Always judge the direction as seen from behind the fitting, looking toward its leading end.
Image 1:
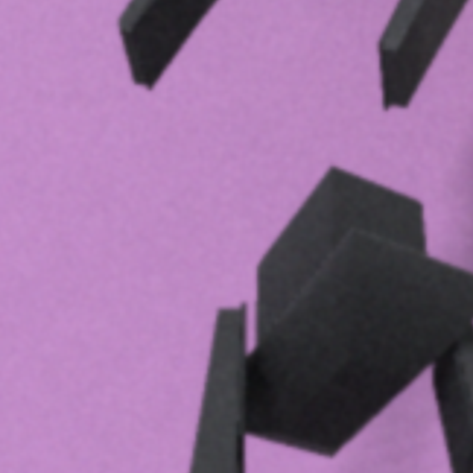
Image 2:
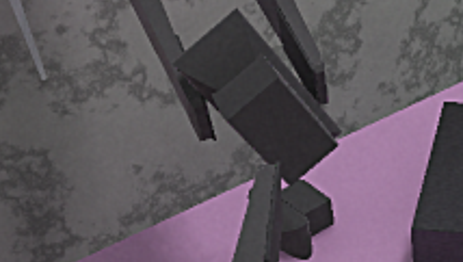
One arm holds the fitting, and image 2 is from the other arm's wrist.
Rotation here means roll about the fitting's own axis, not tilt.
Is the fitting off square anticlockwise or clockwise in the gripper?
clockwise
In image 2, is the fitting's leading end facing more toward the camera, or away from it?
toward
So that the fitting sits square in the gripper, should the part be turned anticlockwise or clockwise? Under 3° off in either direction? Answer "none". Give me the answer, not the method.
anticlockwise
